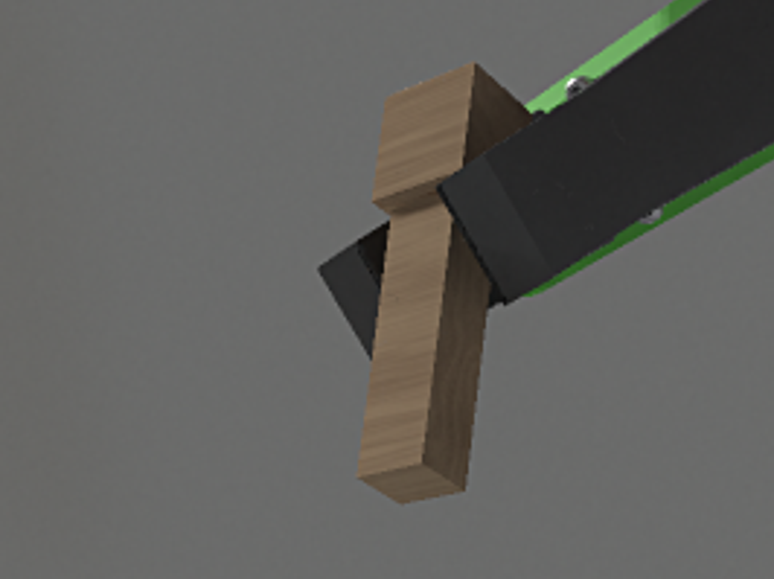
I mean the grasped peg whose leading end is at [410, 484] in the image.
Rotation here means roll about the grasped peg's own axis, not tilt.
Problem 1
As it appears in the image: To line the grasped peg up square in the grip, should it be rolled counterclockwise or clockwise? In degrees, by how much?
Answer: Counterclockwise, 16°
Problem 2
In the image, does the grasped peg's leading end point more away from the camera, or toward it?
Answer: Toward
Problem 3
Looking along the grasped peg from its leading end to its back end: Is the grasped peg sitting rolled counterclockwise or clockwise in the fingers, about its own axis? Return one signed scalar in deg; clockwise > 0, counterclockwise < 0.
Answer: 16
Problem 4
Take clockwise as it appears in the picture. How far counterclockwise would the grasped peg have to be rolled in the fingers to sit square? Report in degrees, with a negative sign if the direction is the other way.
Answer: 16
